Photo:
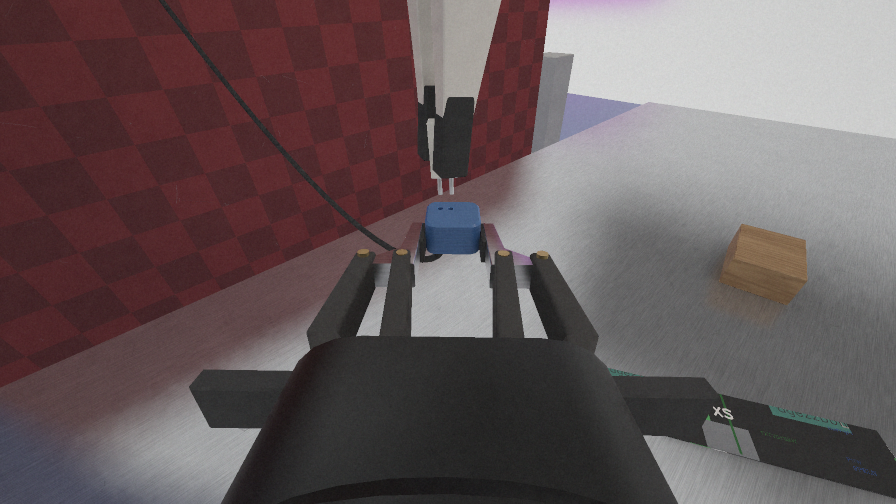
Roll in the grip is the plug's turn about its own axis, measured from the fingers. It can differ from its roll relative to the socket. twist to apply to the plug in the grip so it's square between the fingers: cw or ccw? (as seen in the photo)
ccw

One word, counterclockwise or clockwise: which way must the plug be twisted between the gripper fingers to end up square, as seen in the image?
counterclockwise

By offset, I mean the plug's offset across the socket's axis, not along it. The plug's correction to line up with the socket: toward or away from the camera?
Away

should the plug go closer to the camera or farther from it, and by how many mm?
farther from the camera, 8 mm
